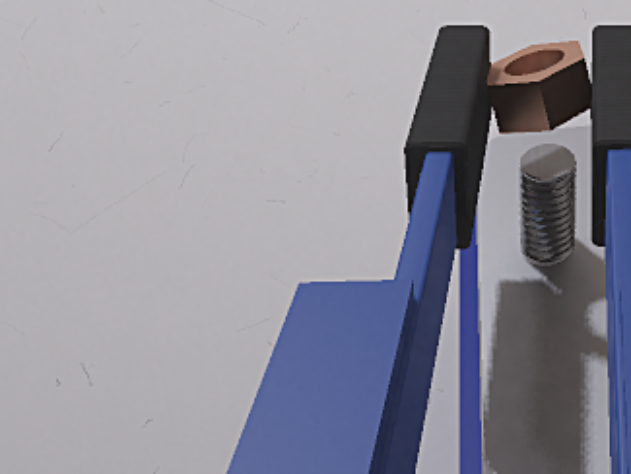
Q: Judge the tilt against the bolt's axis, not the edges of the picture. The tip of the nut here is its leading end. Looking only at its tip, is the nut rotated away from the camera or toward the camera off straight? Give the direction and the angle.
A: Toward the camera, 14°
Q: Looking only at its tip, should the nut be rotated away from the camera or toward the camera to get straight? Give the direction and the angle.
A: Away from the camera, 14°
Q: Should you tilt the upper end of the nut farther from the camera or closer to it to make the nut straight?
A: closer
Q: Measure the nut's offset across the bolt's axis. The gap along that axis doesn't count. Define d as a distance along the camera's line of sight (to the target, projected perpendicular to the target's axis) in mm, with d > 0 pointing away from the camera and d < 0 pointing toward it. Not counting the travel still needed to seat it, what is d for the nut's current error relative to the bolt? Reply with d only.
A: -1.5
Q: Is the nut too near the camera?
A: Yes
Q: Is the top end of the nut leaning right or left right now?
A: Left
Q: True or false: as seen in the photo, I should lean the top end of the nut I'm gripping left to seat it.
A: False
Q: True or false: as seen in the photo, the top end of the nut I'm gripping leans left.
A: True
